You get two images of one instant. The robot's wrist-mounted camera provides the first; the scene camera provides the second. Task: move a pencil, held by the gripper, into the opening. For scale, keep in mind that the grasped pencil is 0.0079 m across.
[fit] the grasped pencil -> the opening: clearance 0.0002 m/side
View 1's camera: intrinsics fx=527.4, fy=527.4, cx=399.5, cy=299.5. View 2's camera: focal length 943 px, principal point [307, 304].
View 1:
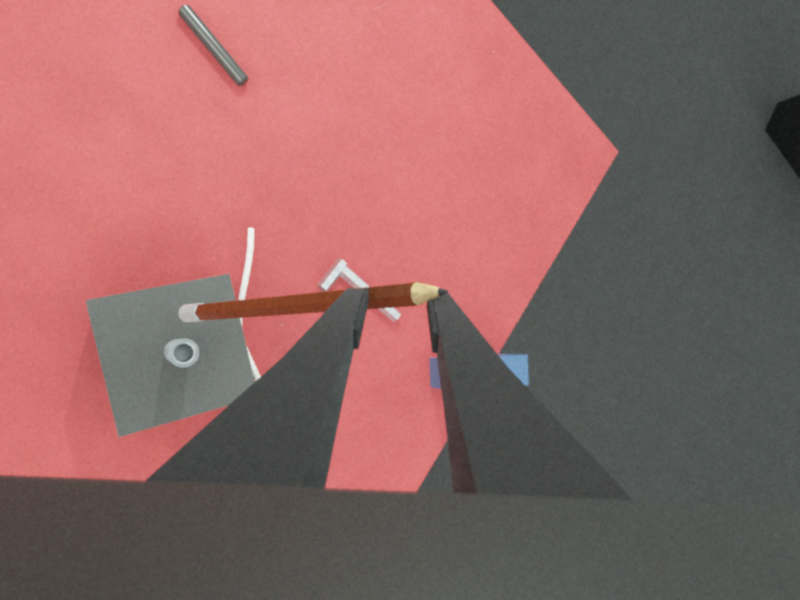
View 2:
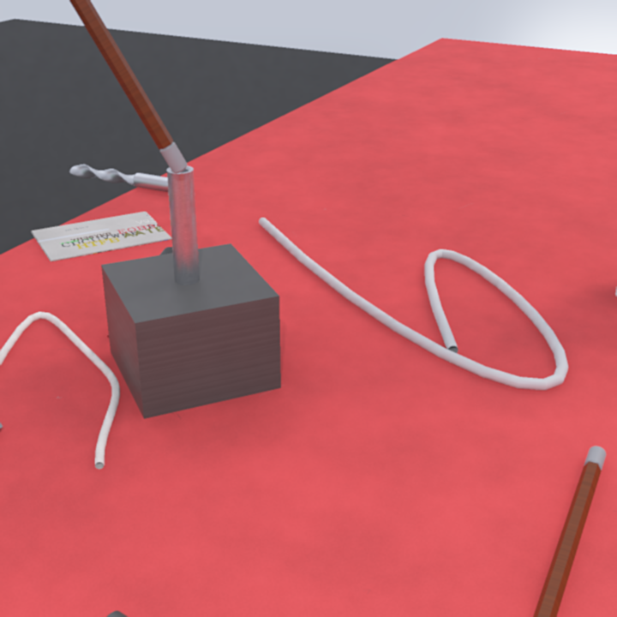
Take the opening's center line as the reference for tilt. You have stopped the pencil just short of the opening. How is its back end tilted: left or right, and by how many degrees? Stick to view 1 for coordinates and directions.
Right, 26°

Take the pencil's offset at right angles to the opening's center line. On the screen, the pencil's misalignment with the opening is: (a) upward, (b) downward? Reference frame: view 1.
(a) upward

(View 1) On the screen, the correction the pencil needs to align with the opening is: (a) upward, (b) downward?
(b) downward
